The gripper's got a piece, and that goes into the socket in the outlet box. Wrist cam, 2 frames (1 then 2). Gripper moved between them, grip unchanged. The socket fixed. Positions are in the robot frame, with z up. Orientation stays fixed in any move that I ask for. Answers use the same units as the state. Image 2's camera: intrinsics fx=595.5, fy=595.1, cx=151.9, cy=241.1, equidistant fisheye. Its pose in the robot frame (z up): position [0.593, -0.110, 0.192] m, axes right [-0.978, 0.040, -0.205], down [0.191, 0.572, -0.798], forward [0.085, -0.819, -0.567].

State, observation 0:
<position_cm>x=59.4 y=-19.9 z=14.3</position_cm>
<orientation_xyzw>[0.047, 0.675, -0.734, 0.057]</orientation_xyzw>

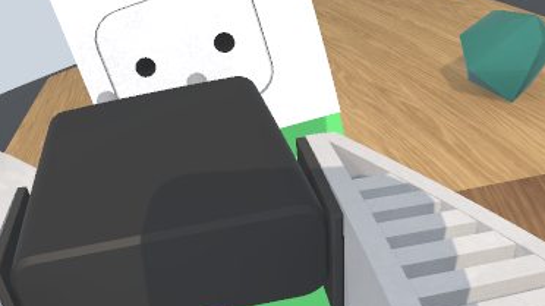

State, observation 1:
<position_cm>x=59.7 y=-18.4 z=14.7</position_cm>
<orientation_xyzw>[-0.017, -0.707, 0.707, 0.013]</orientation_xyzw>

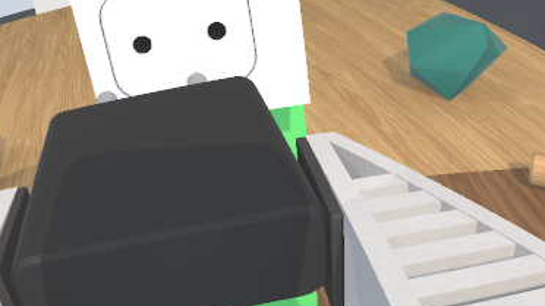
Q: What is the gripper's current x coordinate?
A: 59.7 cm

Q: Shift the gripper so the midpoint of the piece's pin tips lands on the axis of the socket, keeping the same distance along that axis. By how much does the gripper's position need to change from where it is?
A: x=-0.7 y=0.0 z=0.2

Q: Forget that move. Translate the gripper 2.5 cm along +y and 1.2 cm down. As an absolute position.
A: x=59.7 y=-15.9 z=13.5
